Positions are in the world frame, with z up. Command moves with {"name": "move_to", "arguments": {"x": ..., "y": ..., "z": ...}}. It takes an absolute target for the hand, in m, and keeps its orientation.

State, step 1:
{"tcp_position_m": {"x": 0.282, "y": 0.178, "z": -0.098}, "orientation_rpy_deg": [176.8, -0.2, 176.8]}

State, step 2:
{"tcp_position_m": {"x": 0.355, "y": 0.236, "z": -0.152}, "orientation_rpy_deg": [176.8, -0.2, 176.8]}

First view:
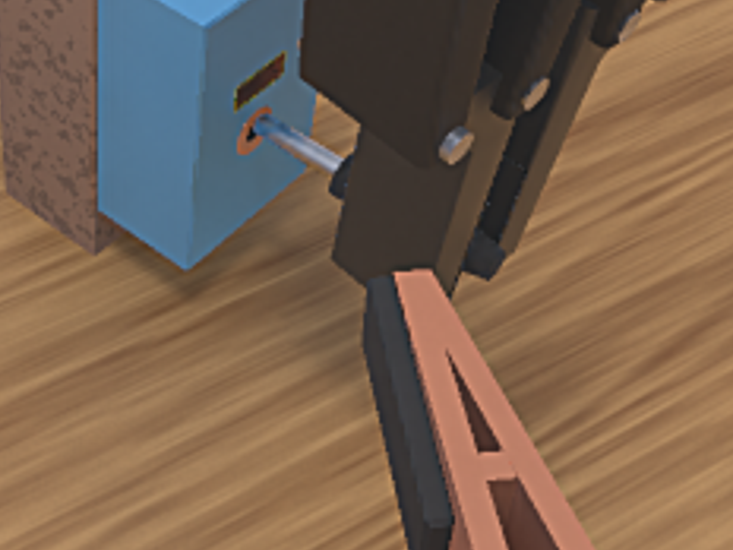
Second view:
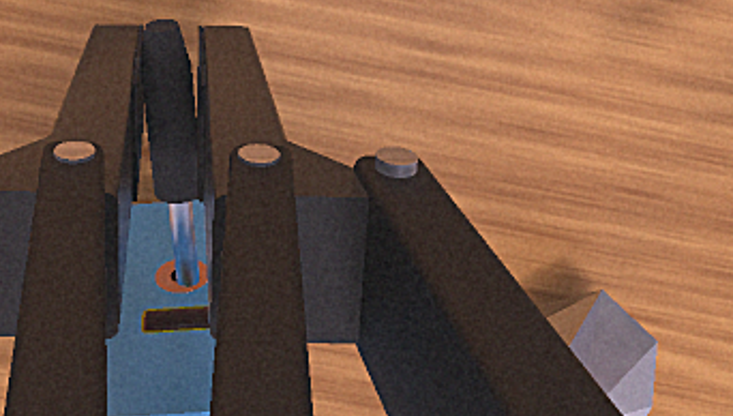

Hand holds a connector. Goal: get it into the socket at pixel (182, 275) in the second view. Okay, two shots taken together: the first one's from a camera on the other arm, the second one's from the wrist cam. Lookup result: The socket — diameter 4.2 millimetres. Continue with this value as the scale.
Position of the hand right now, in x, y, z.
{"x": 0.355, "y": 0.236, "z": -0.152}
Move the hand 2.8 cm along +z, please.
{"name": "move_to", "arguments": {"x": 0.355, "y": 0.236, "z": -0.124}}
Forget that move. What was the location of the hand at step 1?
{"x": 0.282, "y": 0.178, "z": -0.098}
